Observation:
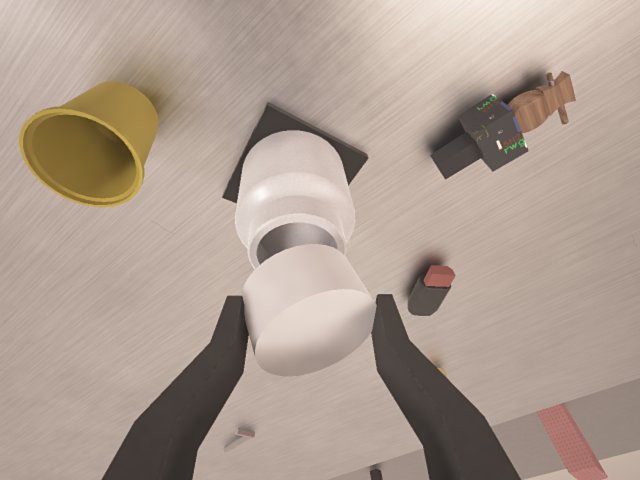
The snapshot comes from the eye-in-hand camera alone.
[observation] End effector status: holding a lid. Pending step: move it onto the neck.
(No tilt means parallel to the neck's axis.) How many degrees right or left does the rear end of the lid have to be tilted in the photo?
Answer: 16° left.

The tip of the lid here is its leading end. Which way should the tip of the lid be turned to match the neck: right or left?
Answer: Right

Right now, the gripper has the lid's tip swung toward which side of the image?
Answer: Left

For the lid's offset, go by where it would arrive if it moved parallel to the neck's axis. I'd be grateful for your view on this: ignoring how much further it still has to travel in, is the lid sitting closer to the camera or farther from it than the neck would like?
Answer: farther

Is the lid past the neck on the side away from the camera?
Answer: Yes

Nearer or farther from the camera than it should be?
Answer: farther
